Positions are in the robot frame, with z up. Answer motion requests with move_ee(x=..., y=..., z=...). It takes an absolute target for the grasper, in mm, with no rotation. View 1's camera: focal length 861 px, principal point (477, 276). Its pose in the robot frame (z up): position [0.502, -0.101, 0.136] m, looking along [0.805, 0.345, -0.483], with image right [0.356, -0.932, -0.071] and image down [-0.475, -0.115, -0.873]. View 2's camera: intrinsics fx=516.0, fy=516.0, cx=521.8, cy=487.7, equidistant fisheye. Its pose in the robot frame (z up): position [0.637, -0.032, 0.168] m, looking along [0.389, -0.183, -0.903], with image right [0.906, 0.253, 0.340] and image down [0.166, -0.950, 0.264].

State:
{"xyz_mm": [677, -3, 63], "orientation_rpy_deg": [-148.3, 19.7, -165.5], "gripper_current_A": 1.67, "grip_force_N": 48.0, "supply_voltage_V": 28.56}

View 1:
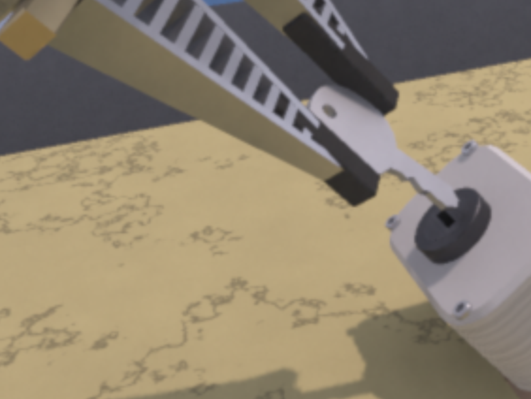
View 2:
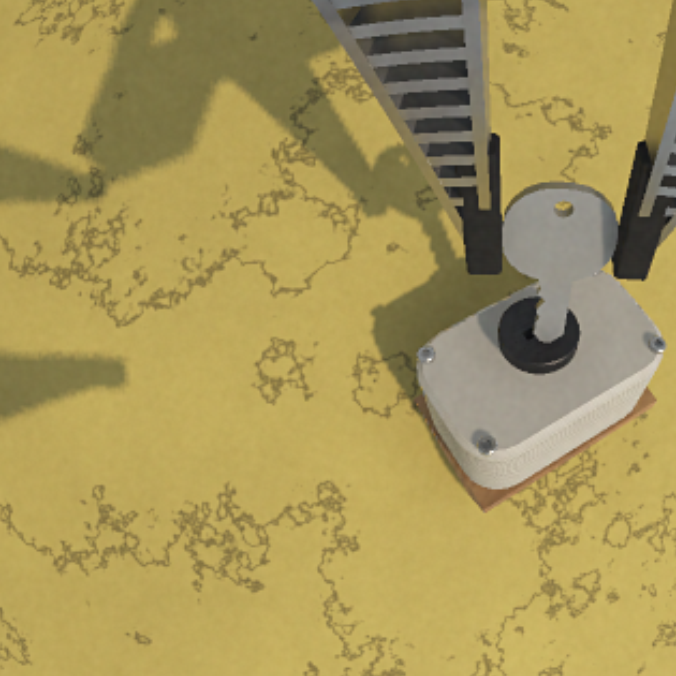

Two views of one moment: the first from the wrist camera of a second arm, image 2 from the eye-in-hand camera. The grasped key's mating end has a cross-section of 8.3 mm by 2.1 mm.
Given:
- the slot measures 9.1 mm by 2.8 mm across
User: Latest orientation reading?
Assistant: [-148.3, 19.7, -165.5]

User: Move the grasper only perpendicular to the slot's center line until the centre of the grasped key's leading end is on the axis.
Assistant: move_ee(x=675, y=0, z=61)
